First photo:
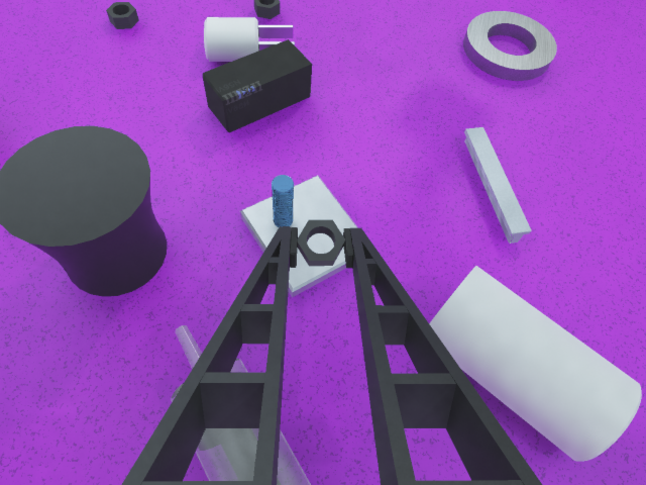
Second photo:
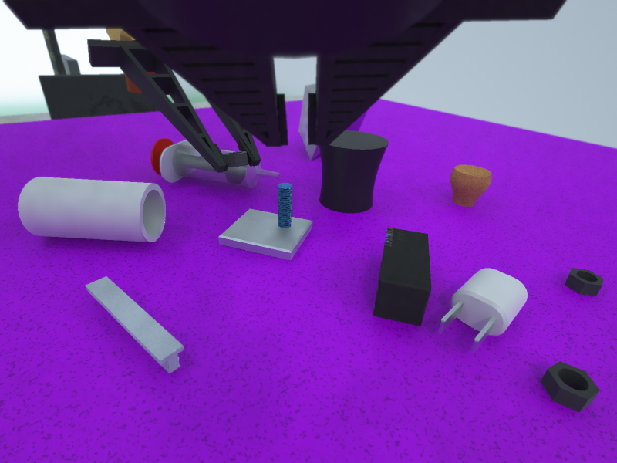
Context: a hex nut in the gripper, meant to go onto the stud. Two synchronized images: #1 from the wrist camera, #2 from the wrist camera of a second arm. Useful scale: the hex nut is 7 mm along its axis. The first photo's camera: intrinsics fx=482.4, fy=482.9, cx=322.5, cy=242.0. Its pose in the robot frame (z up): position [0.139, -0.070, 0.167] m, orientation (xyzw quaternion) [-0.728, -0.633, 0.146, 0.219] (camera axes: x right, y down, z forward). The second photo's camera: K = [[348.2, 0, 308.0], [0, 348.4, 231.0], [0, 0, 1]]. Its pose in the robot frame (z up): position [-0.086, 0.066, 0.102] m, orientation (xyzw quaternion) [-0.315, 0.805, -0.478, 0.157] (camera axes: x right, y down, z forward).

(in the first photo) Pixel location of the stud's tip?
(282, 183)
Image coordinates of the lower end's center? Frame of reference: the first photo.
(320, 246)
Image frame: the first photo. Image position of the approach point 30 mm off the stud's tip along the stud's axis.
(281, 121)
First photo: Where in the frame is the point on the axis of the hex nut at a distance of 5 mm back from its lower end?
(320, 241)
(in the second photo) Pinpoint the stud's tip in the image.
(285, 185)
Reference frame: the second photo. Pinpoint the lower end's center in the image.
(236, 165)
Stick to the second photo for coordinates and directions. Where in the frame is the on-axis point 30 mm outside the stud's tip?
(286, 128)
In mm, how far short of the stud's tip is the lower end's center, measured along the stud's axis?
5.2 mm
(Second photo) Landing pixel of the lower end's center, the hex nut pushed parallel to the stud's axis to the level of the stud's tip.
(237, 174)
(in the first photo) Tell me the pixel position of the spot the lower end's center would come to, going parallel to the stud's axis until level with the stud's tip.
(319, 254)
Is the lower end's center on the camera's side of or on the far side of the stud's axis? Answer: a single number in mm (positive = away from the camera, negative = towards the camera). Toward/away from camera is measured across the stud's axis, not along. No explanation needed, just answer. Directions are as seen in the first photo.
-27.9
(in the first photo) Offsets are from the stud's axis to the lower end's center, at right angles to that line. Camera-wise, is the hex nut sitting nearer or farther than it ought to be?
nearer
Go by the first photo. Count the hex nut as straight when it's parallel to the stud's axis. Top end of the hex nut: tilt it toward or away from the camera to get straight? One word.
away
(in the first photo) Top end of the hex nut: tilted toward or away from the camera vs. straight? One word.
toward
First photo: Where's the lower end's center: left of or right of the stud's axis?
Right
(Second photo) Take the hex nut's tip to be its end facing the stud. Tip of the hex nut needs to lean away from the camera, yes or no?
Yes
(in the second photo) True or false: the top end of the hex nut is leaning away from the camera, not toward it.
True
